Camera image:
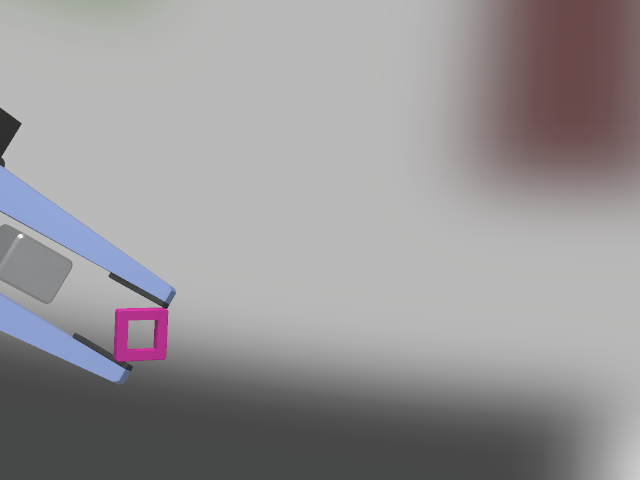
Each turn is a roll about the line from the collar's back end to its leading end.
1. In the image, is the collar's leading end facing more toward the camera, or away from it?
toward
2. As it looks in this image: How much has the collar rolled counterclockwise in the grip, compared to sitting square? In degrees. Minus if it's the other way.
29
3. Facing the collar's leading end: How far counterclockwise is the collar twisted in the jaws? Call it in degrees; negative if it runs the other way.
29
